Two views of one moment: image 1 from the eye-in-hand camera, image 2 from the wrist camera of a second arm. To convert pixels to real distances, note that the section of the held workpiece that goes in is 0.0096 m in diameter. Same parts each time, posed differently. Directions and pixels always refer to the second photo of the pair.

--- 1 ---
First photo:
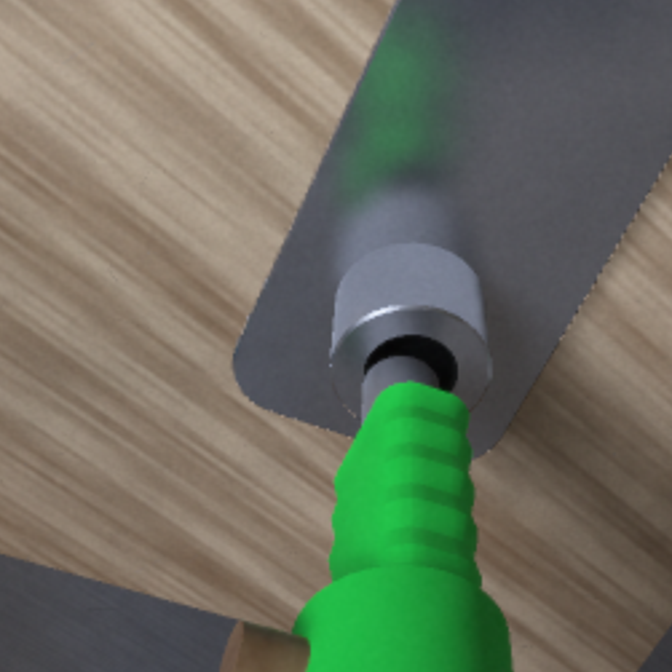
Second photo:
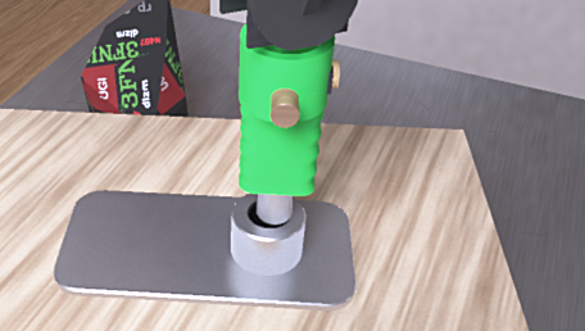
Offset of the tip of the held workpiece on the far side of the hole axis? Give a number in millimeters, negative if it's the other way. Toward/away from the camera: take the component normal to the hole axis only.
-1

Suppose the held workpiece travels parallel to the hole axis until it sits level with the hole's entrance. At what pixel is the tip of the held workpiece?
(273, 215)

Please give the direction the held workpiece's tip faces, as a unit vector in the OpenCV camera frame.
[0.00, 0.77, 0.64]

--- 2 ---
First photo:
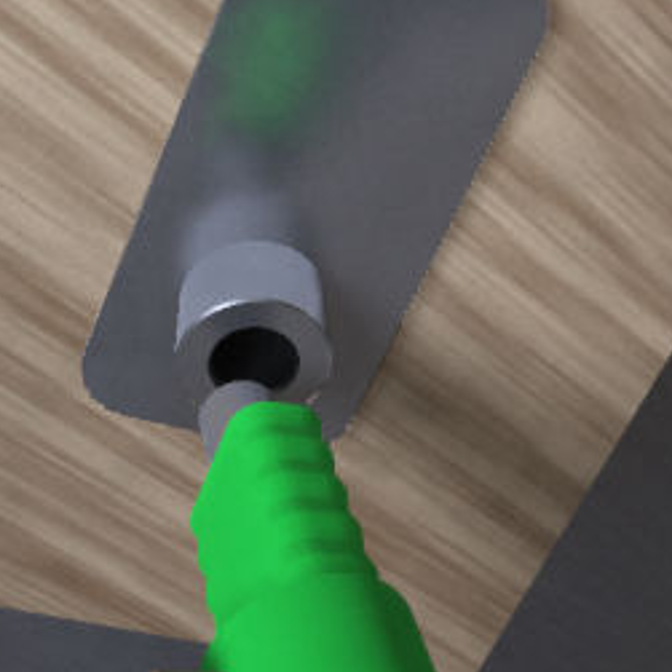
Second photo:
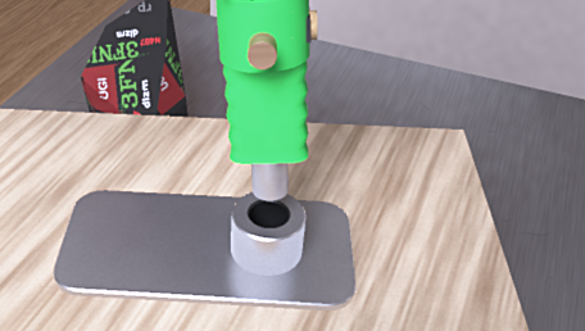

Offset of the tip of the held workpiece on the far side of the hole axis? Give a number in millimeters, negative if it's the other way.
-2

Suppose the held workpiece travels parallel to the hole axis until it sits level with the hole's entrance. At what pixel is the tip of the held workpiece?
(268, 218)

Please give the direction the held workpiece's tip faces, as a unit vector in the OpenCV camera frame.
[0.08, 0.87, 0.49]

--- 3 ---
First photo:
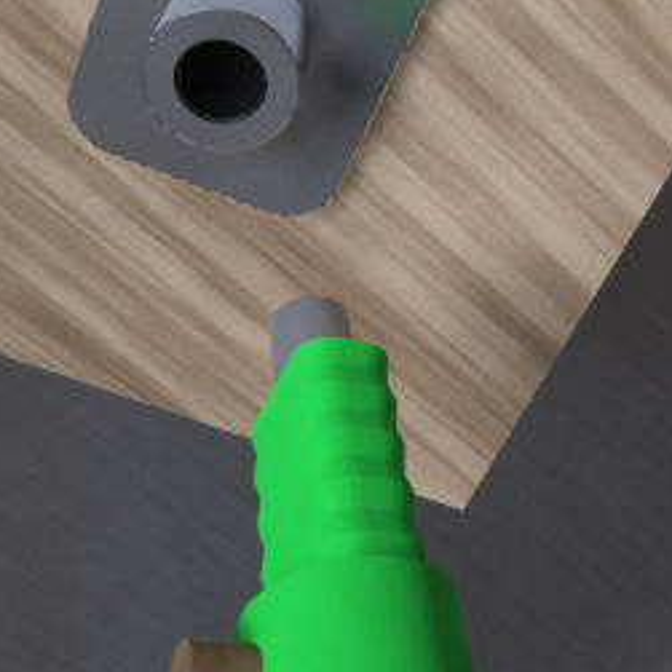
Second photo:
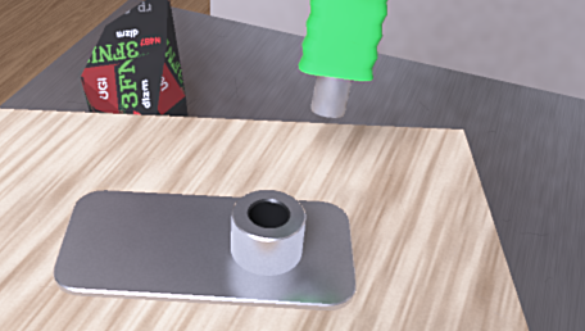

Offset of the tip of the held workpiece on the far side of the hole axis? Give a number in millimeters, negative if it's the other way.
22

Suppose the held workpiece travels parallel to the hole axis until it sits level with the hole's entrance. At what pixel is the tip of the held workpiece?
(320, 168)

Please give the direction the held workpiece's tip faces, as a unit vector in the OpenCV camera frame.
[-0.12, 0.90, 0.42]

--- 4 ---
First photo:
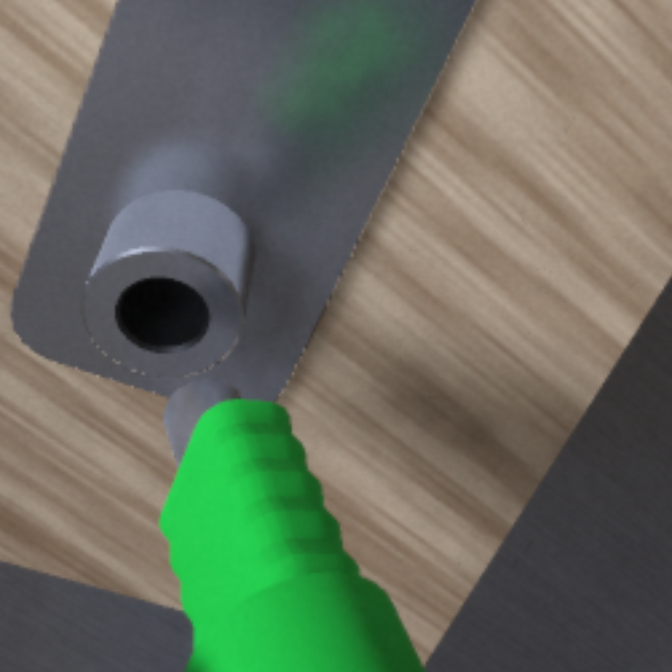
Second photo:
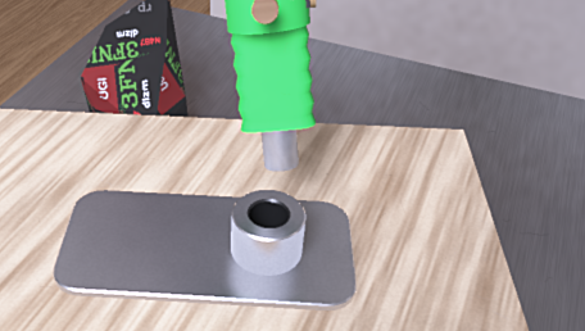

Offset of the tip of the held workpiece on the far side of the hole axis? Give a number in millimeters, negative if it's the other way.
8

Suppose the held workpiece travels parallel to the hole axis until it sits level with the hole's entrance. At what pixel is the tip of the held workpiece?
(279, 194)

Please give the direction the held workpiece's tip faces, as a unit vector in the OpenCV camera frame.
[0.12, 0.94, 0.32]
